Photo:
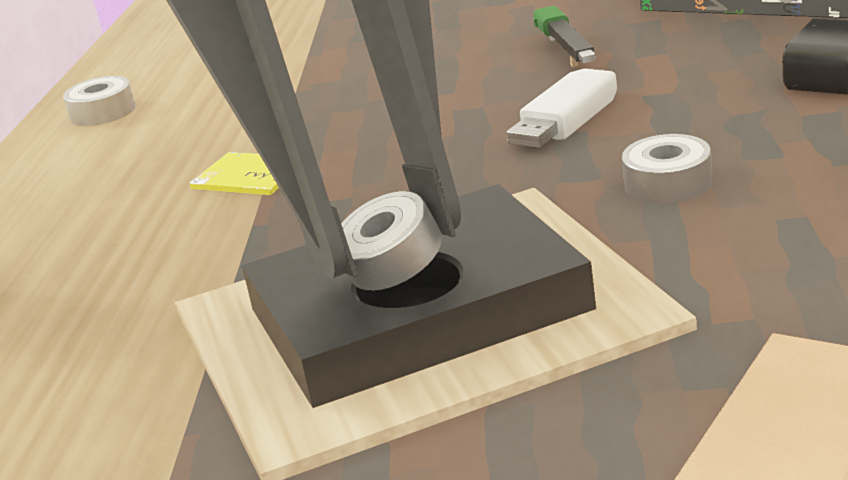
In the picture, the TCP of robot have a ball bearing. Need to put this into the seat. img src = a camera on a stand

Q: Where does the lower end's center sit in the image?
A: (395, 254)
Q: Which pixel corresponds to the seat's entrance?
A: (407, 278)
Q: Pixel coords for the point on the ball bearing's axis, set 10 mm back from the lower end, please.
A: (377, 225)
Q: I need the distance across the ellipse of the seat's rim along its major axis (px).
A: 105 px
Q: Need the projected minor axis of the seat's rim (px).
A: 50 px
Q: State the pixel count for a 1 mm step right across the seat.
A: 4.0
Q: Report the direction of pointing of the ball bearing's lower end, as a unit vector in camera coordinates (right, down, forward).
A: [0.43, 0.74, 0.52]
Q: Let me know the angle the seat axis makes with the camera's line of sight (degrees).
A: 61 deg
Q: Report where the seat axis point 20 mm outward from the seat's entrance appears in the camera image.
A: (394, 206)
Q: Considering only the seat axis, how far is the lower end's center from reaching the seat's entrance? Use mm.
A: 4.1 mm
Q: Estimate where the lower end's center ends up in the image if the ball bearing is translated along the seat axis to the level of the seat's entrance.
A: (398, 269)
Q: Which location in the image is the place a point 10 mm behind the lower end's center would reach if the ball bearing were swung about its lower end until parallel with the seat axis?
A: (389, 219)
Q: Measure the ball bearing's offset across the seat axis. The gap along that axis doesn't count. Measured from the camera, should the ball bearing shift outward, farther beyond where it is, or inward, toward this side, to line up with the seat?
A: Inward
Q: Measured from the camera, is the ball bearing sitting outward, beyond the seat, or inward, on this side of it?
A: Outward
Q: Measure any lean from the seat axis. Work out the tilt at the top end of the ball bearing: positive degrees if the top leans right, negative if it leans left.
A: -17°
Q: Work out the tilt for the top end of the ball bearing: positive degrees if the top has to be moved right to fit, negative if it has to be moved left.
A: +17°
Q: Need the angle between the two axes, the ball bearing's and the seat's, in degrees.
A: 18 deg
